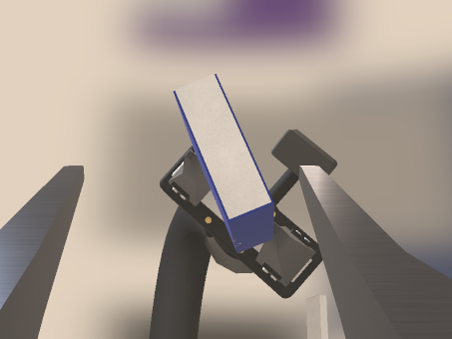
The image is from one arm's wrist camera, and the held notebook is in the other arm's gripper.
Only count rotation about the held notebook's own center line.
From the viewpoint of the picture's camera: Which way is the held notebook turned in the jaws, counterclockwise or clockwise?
clockwise
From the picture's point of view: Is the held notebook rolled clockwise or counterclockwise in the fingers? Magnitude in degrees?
26° clockwise
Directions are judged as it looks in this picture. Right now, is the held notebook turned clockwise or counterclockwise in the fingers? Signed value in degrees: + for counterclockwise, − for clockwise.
-26
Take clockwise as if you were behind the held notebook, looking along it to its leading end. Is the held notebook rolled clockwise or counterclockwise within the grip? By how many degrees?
26° counterclockwise
